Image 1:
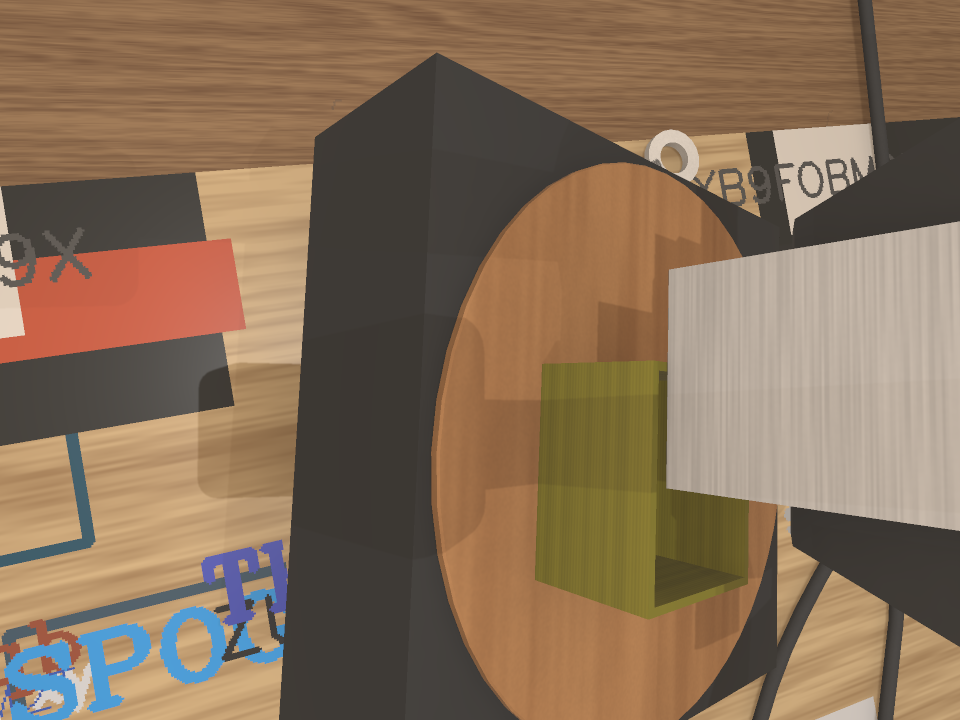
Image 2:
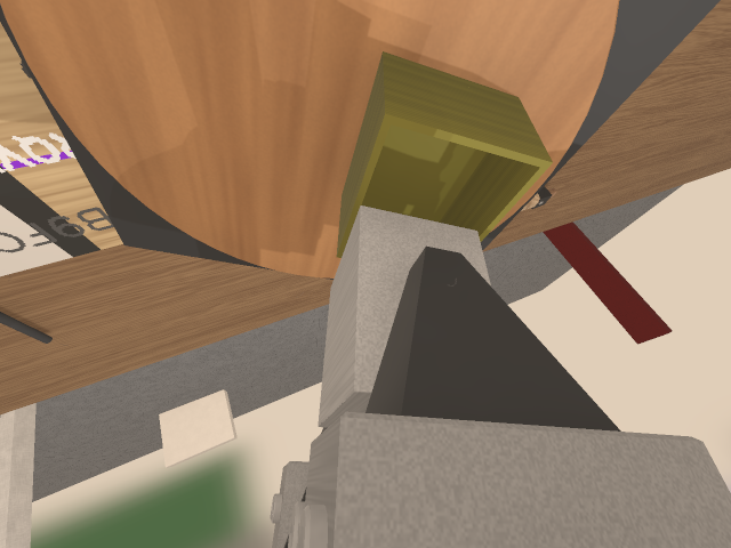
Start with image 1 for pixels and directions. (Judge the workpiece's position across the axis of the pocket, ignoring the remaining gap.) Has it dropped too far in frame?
No
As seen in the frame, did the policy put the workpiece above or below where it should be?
Above
